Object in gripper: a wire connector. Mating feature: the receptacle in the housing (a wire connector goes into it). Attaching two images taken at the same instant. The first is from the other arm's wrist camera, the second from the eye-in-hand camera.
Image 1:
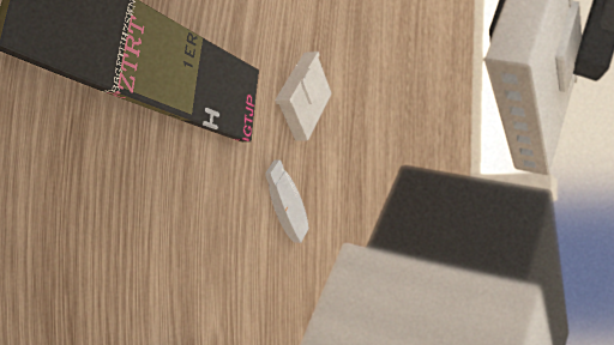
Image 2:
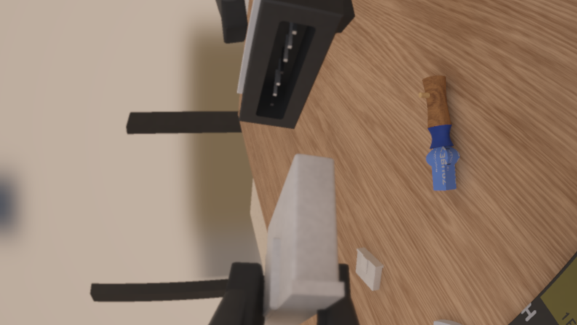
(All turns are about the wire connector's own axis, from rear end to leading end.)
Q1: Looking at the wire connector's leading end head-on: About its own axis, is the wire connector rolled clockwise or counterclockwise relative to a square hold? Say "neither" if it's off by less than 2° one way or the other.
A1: Counterclockwise
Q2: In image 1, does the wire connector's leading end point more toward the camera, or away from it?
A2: Toward
